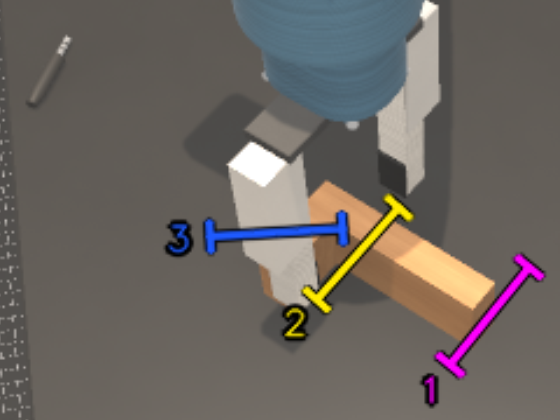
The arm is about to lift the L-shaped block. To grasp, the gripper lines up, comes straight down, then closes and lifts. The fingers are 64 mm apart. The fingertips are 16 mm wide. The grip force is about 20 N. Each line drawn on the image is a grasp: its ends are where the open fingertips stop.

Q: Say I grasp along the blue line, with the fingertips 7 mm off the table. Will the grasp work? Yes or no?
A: No
